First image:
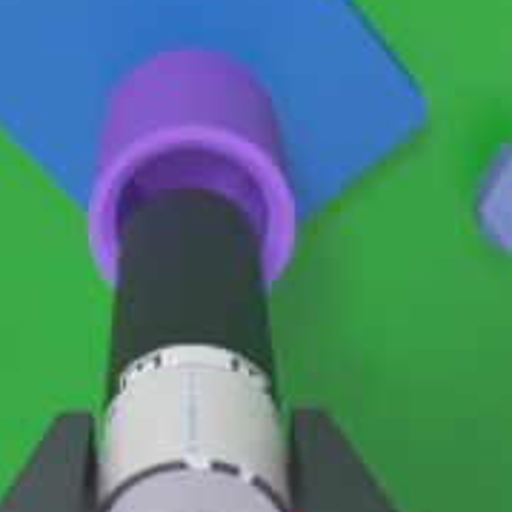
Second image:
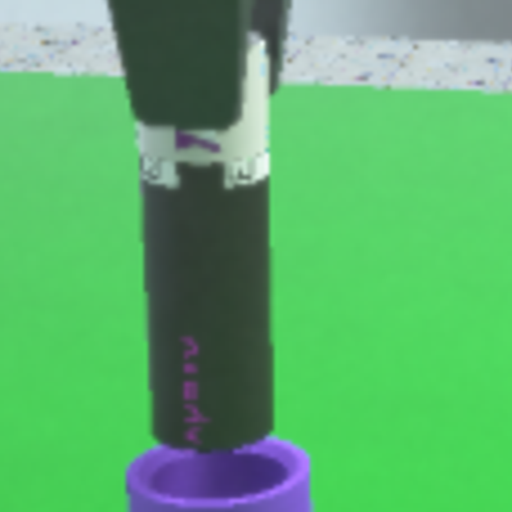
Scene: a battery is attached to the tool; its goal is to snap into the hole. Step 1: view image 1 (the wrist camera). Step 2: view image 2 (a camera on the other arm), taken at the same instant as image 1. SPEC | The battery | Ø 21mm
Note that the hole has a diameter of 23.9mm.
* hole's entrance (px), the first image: (191, 228)
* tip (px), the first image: (189, 253)
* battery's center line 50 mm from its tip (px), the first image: (191, 438)
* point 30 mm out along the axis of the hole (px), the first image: (193, 321)
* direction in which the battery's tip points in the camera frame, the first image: [0.00, -0.59, 0.80]
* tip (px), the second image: (213, 430)
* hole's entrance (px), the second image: (219, 467)
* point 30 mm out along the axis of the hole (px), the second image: (213, 307)
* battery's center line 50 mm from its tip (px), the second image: (204, 154)
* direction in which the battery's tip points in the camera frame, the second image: [-0.05, 0.96, 0.29]
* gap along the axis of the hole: 6.9 mm
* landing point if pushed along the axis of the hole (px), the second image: (214, 466)
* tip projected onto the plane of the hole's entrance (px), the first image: (188, 233)

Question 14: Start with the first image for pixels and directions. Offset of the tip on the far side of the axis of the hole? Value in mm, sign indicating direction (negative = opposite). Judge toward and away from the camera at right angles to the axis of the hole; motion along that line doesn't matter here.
0.9

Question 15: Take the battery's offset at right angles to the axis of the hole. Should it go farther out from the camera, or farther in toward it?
Farther in toward the camera, 0.9 mm.
